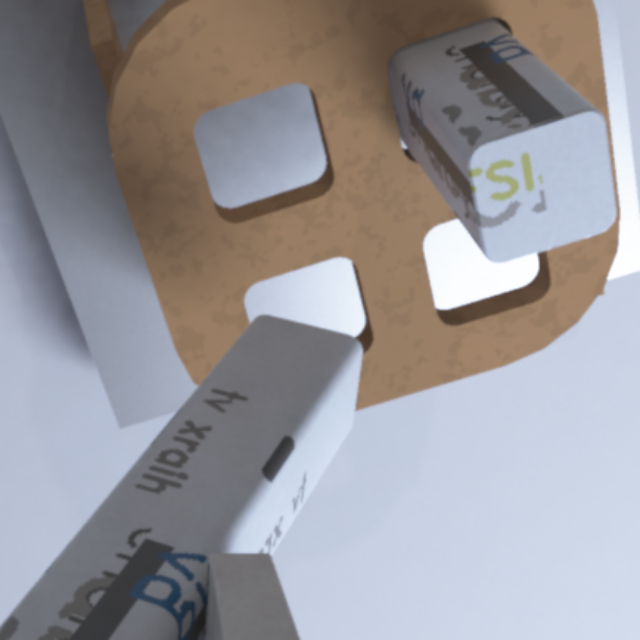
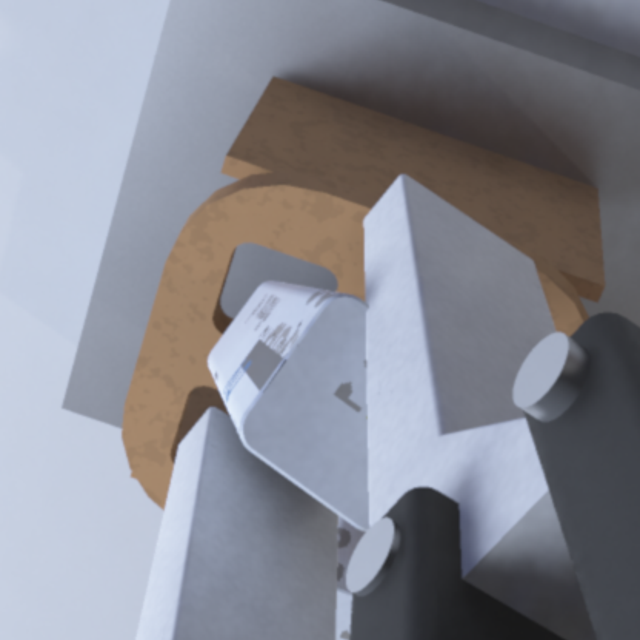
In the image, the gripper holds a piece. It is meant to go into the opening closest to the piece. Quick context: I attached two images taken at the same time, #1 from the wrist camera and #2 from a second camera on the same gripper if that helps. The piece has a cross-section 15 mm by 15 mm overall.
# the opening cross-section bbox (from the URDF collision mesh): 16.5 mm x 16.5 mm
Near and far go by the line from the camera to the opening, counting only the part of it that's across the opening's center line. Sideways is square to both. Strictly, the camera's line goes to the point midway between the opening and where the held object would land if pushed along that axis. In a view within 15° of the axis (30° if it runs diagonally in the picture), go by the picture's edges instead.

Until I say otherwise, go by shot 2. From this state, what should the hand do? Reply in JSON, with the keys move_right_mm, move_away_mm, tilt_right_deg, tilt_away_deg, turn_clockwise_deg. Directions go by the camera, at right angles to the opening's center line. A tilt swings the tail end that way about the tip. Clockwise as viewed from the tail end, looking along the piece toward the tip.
{"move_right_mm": -3.2, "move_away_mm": 3.9, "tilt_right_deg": -5, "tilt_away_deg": 30, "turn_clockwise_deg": -19}
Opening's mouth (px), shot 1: (309, 320)
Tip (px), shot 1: (302, 373)
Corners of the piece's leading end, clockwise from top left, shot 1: (253, 310), (365, 337), (351, 435), (245, 406)
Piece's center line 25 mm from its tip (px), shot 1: (229, 474)
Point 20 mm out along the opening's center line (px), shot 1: (337, 389)
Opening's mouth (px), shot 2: (274, 302)
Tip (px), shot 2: (279, 351)
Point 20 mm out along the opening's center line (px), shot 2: (247, 370)
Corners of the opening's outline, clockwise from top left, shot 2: (236, 237), (343, 273), (311, 365), (208, 329)
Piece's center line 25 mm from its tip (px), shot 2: (296, 365)
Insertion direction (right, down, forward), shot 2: [0.11, -0.38, 0.92]
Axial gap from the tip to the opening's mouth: 19.1 mm
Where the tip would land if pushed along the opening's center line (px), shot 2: (302, 288)
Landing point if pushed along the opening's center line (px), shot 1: (278, 308)
